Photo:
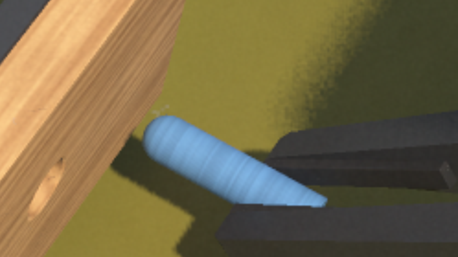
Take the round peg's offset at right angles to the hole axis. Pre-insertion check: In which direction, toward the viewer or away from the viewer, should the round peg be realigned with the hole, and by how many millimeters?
Toward the viewer, 30 mm

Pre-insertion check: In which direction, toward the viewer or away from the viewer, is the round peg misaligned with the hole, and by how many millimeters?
Away from the viewer, 30 mm

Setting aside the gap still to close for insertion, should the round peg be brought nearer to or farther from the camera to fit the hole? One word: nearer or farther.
nearer

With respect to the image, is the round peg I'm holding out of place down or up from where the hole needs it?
up
